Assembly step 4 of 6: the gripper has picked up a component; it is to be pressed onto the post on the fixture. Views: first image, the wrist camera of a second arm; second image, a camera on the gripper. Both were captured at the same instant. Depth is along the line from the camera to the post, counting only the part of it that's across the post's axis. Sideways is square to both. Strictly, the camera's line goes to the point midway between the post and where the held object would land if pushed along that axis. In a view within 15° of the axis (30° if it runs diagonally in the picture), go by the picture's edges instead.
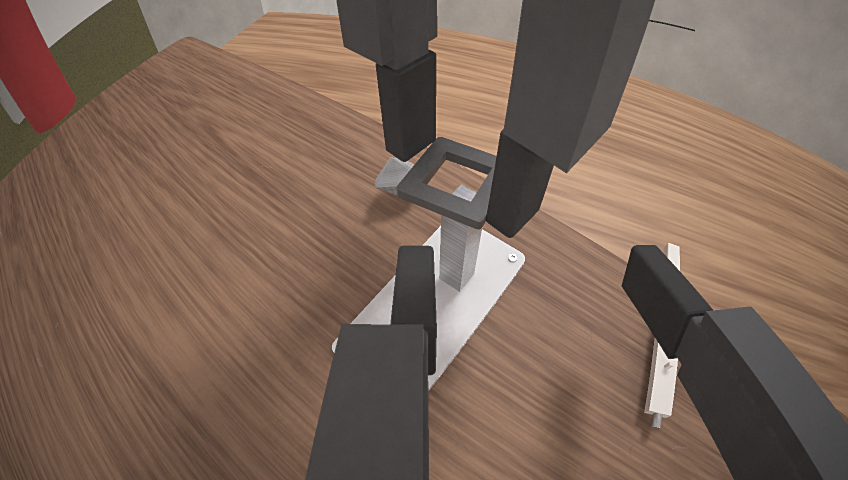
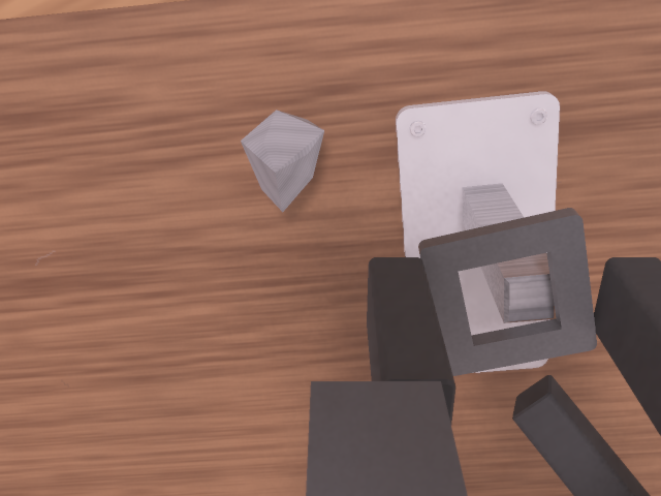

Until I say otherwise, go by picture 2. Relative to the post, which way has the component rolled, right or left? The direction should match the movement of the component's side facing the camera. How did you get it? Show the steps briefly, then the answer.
Across its leading end, its midline runs from (432, 306) to (583, 275)
Matched to the post, that would run from (430, 296) to (584, 285)
So it's rolled about 9° left
=> Left
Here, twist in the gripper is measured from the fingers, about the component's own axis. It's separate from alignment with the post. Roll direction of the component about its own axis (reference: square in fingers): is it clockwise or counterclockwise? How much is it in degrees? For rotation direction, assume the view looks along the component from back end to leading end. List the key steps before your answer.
Across its leading end, its midline runs from (432, 306) to (583, 275)
Square in the fingers, that would run from (430, 289) to (583, 292)
So it's rolled about 15° counterclockwise
=> Counterclockwise, 15°
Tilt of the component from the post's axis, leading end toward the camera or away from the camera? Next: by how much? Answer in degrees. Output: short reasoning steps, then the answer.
If it were straight, the component would be seen about 33° from end-on
It's seen about 31° from end-on
Its back end leans 33 - 31 = 2° toward the camera, so its leading end points away from the camera
=> Away, 2°
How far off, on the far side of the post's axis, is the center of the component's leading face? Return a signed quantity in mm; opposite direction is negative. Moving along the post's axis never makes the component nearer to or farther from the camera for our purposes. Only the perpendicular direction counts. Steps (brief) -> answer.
Picture 2: leading end at (506, 290), post at (532, 301)
Picture 1: leading end at (457, 183), post at (464, 198)
Let g be the gap along the axis, d the offset away from picture 2's camera, and s the offset to the right in picture 2
s ≈ -3.7 mm
In picture 2 it looks -3.9 mm out along the axis: 0.57 g + 0.82 d + 0.02 s = -3.9
In picture 1 it looks 5.0 mm out along the axis: 0.65 g - 0.76 d - 0.1 s = 5.0
Solving: g = 0.9 mm, d = -5.3 mm
=> -5.3
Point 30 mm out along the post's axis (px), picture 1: (470, 130)
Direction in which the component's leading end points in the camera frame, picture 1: [0.02, 0.60, 0.80]
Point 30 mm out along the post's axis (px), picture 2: (580, 395)
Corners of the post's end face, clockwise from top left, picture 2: (509, 283), (555, 279), (553, 317), (509, 321)
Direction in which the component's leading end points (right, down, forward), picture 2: [0.05, -0.42, 0.91]
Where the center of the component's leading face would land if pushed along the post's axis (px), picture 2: (505, 288)
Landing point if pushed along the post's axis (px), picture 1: (457, 185)
